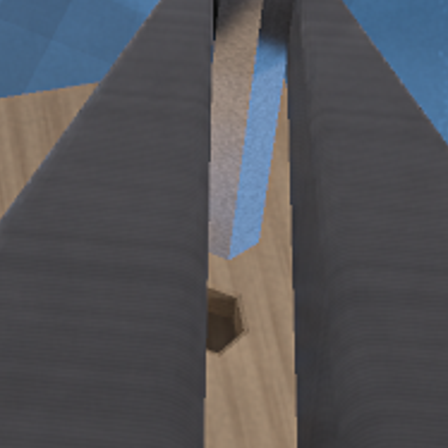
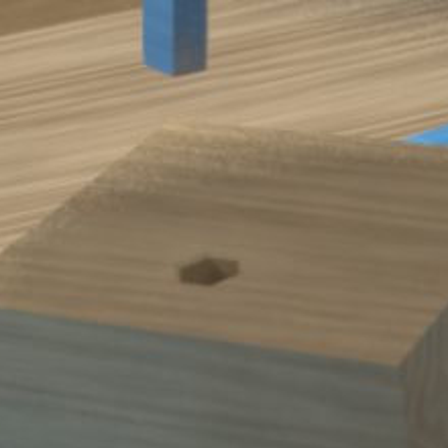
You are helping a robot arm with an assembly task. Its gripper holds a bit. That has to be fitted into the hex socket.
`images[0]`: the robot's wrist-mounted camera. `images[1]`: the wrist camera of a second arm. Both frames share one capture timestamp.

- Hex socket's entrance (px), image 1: (210, 318)
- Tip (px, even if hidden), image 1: (222, 231)
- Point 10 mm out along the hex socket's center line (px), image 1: (214, 292)
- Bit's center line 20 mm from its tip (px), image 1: (237, 114)
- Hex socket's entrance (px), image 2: (208, 268)
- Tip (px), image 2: (176, 61)
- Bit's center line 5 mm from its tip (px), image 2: (175, 21)
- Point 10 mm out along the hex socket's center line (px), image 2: (194, 194)
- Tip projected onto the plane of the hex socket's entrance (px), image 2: (215, 271)
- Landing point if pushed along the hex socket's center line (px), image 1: (213, 307)
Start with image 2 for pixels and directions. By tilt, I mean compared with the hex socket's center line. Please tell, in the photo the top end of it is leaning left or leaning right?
right
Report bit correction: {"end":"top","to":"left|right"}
{"end":"top","to":"left"}
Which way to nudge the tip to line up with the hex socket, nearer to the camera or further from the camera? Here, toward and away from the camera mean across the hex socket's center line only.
Further
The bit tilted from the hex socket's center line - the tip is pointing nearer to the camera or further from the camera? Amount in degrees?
12° further
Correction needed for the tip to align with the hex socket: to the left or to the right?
Left
